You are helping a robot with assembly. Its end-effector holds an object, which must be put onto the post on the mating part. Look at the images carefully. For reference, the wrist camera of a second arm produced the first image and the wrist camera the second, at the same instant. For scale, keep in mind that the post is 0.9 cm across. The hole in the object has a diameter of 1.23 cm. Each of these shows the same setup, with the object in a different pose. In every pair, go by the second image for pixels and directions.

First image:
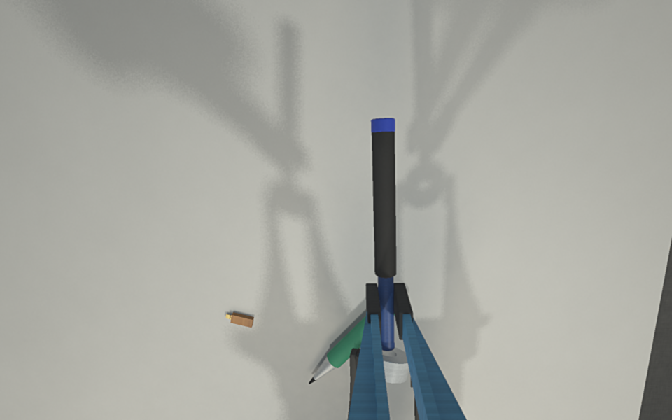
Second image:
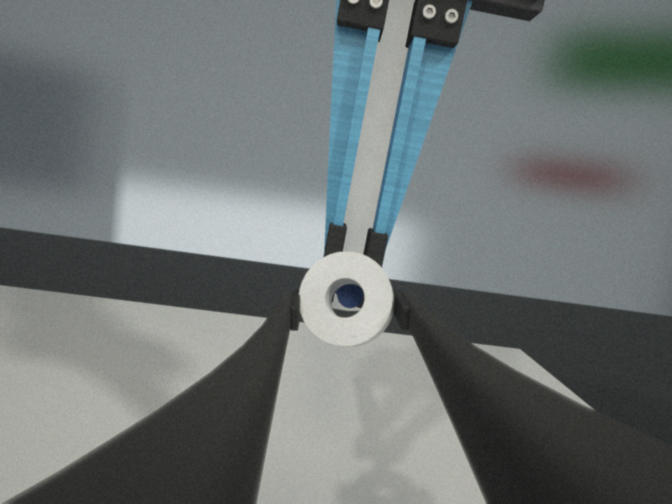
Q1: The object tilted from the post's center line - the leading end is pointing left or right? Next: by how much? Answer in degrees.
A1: Right, 11°

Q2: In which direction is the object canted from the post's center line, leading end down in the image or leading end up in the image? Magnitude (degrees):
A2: Down, 15°

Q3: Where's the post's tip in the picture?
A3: (350, 295)

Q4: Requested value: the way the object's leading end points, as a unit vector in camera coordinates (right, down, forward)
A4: [0.17, 0.23, 0.96]

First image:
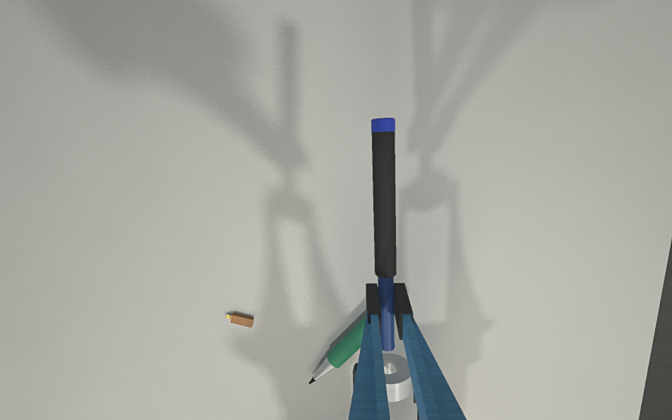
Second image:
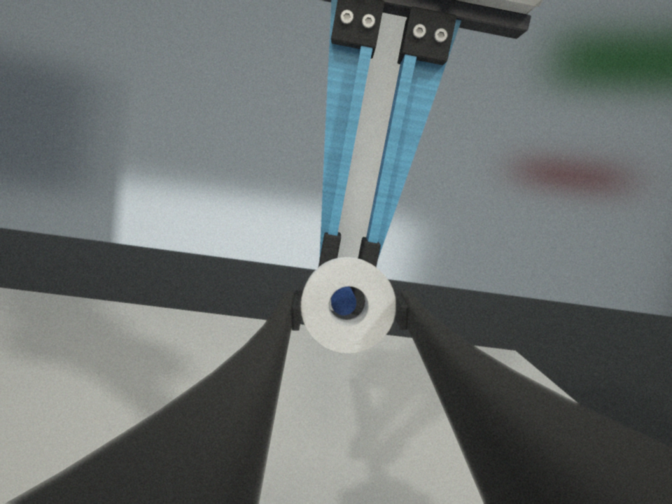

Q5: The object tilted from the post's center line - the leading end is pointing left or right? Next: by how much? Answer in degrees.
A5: Left, 1°

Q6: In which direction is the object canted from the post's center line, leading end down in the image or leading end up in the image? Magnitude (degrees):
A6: 0°

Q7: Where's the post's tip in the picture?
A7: (343, 302)

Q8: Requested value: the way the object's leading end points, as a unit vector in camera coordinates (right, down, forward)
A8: [-0.03, -0.03, 1.00]

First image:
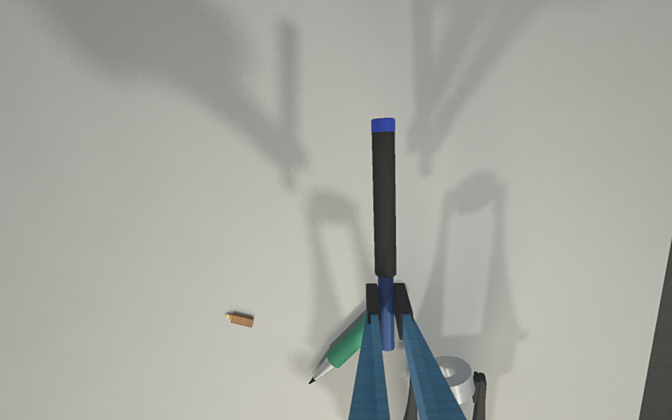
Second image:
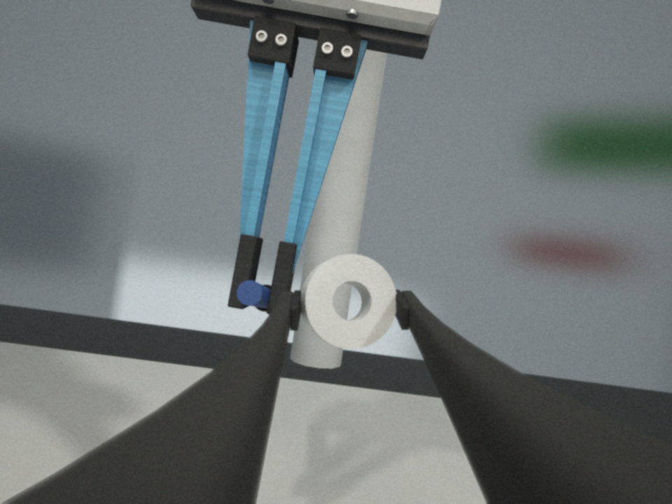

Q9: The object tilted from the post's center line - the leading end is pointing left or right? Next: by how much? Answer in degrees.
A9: Left, 12°

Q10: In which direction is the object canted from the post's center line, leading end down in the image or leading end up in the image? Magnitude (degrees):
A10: 0°

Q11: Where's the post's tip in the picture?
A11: (249, 292)

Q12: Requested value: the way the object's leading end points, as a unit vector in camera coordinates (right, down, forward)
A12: [-0.22, 0.13, 0.97]

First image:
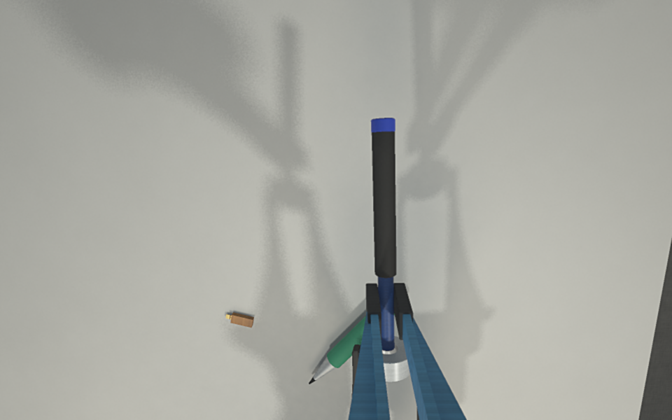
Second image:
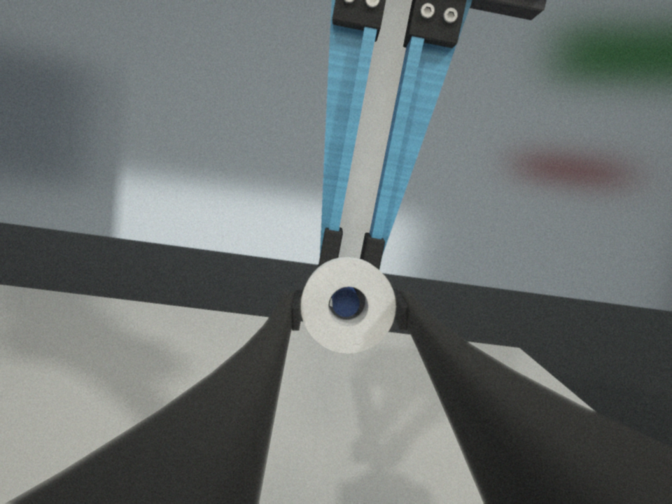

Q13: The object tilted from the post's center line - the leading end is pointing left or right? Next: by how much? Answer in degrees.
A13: 0°

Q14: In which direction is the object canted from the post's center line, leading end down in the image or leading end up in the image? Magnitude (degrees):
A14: 0°

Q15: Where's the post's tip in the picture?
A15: (345, 303)

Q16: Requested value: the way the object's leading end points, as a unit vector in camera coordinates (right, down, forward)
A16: [-0.02, -0.04, 1.00]

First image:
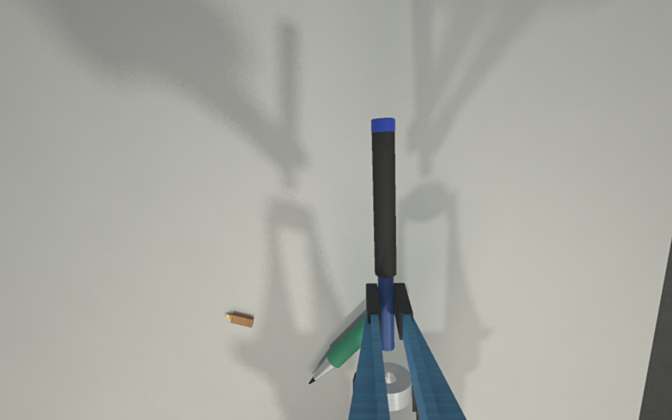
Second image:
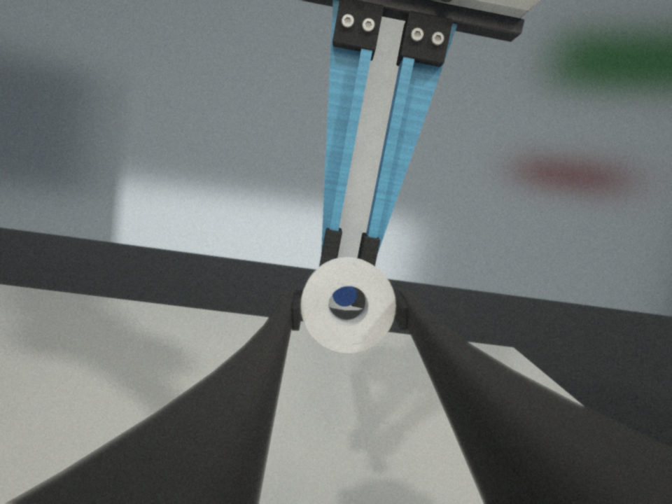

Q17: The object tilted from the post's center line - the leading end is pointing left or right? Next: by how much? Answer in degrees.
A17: 0°

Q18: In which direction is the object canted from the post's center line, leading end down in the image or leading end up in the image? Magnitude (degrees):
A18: 0°

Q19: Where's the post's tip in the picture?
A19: (344, 294)

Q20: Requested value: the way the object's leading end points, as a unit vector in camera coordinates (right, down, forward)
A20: [-0.02, -0.02, 1.00]

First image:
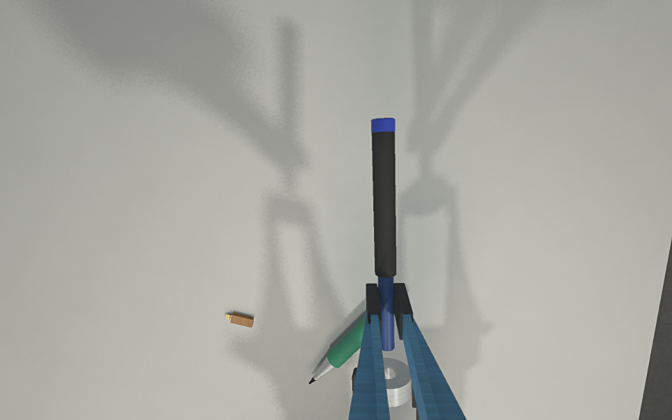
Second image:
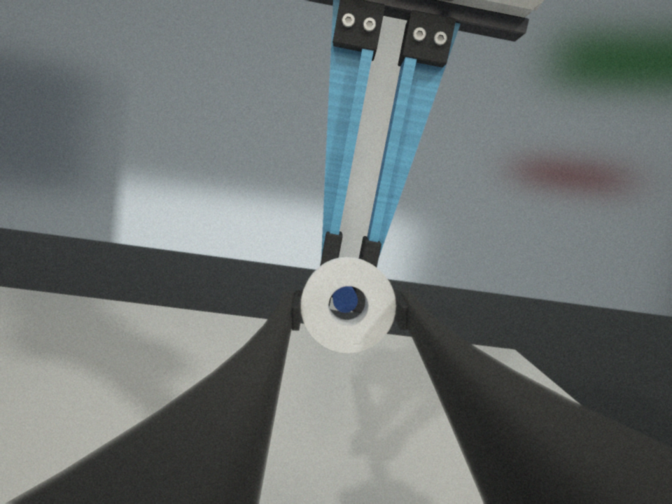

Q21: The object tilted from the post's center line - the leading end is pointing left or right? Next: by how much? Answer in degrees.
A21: 0°

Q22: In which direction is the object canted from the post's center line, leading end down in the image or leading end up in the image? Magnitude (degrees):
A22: 0°

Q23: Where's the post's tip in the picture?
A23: (345, 300)

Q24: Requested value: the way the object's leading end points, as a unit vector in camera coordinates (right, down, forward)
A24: [-0.02, -0.02, 1.00]
